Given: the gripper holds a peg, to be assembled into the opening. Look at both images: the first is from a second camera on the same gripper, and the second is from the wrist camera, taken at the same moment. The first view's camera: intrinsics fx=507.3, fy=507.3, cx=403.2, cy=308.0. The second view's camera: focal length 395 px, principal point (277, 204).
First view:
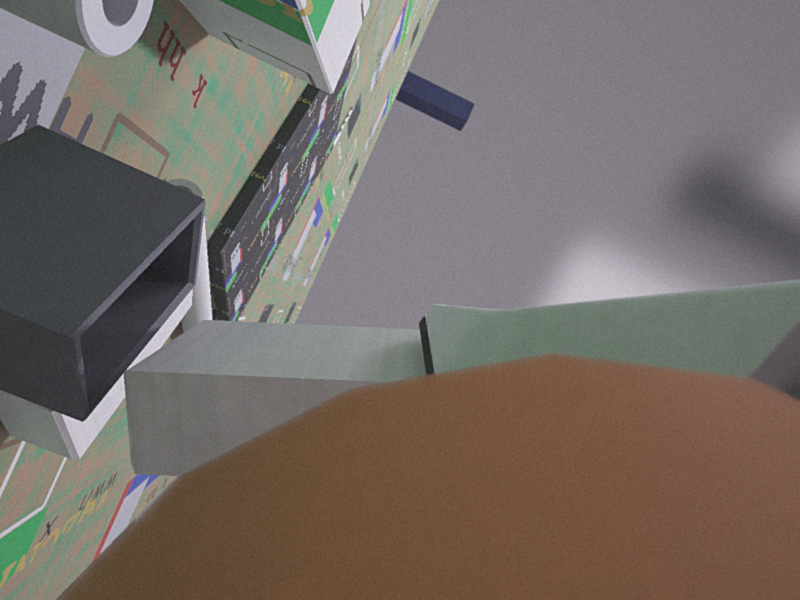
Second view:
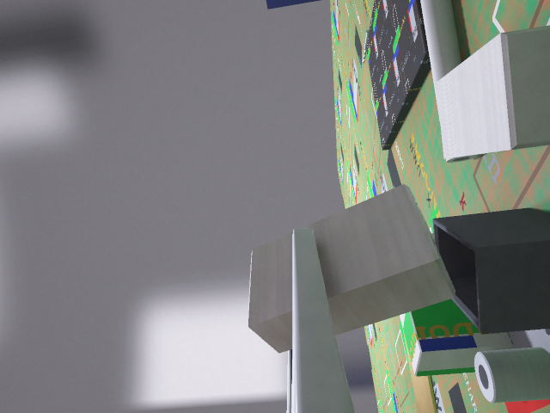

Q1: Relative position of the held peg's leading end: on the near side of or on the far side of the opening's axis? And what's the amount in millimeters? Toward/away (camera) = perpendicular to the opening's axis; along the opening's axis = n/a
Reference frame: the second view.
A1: Near side, 10.7 mm
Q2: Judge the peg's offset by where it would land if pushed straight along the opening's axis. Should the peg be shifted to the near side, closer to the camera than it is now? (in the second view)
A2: No
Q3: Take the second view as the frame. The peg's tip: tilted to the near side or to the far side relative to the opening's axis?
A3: Near side
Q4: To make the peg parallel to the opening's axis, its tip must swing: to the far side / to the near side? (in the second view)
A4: Far side
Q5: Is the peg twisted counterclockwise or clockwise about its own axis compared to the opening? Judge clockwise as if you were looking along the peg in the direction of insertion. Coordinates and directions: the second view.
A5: Clockwise
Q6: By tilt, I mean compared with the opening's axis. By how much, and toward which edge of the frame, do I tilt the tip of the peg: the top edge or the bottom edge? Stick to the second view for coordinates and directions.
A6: 14° toward the bottom edge
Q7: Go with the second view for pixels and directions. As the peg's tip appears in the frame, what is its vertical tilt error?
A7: Tip tilted up
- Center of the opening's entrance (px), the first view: (149, 304)
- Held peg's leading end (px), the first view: (168, 386)
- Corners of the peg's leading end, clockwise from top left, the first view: (123, 374), (196, 325), (200, 394), (131, 464)
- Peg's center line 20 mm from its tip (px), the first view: (266, 390)
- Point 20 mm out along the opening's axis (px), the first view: (247, 346)
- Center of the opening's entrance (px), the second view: (453, 268)
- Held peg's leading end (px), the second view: (431, 236)
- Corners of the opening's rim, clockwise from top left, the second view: (434, 226), (473, 253), (477, 322), (438, 279)
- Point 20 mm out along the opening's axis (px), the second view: (392, 274)
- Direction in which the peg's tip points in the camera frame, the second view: [0.86, -0.40, -0.33]
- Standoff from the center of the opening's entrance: 8.2 mm
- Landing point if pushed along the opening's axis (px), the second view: (458, 233)
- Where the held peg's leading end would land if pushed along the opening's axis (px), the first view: (129, 370)
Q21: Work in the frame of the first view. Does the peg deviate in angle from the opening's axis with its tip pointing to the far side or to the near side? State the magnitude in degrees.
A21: Far side, 11 degrees
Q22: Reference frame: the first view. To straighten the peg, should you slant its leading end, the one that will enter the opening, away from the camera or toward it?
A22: toward
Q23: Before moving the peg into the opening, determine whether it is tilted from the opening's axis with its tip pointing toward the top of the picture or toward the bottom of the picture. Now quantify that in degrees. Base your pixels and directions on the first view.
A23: Down, 19 degrees
